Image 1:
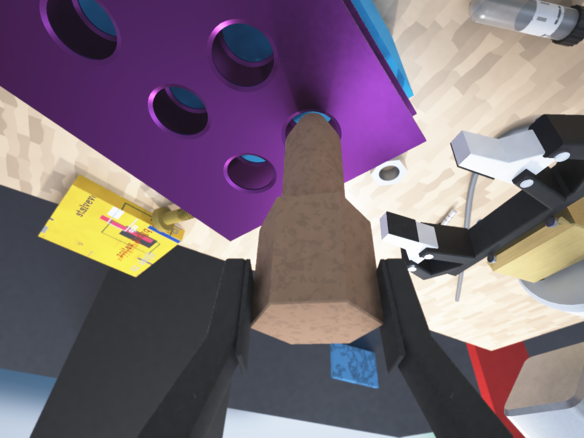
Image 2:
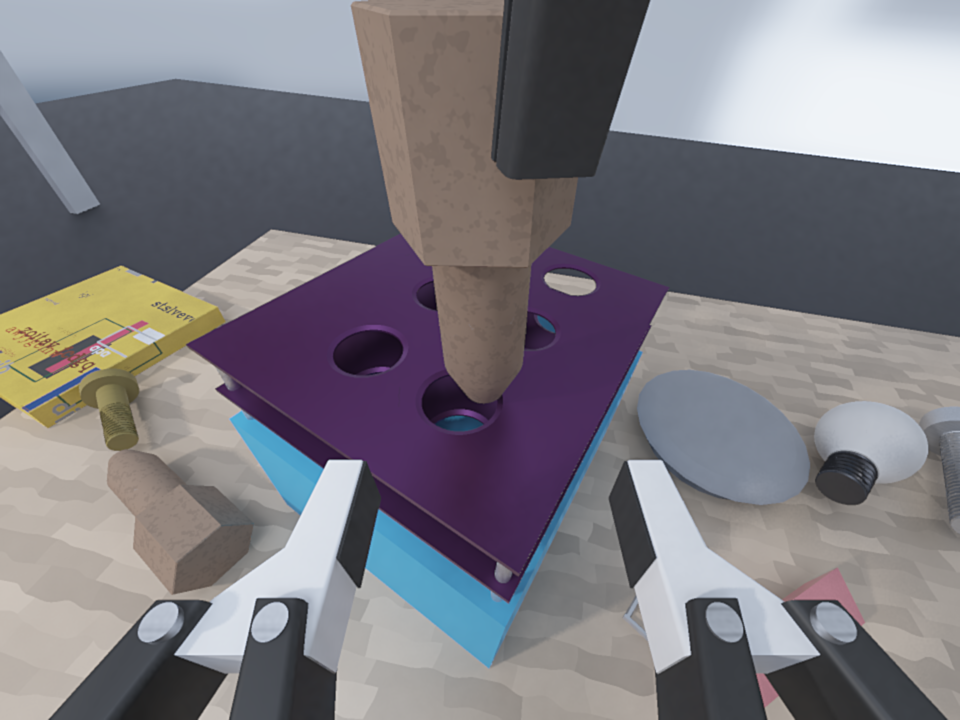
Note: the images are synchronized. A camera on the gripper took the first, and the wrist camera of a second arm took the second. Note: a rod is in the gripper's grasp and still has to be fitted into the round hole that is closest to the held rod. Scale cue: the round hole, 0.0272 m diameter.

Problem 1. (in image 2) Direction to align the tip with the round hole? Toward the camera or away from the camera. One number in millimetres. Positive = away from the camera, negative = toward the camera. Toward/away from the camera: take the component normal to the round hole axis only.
-2.6
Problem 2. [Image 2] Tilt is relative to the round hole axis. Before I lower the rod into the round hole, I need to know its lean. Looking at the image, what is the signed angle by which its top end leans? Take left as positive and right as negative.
3.6°
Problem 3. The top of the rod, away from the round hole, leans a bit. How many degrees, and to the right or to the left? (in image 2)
3.6° to the left
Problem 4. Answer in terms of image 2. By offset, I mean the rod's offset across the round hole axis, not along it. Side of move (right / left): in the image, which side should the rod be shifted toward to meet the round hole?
Left
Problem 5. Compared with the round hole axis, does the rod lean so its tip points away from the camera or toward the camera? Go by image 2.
away
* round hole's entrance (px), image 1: (311, 135)
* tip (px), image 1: (312, 124)
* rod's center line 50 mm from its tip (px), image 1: (313, 202)
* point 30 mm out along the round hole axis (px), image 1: (310, 174)
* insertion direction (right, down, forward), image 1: [0.05, -0.75, 0.65]
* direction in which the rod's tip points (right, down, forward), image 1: [0.03, -0.80, 0.60]
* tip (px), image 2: (484, 388)
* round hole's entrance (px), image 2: (459, 398)
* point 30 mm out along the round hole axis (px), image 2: (460, 334)
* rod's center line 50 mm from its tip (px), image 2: (481, 266)
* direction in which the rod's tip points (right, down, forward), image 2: [0.00, 0.69, 0.72]
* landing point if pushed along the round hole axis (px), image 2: (483, 393)
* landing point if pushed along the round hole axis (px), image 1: (312, 120)
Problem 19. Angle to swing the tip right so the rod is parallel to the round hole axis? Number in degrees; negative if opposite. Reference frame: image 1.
0.8
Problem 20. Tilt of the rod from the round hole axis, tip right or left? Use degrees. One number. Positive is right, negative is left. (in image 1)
-0.8
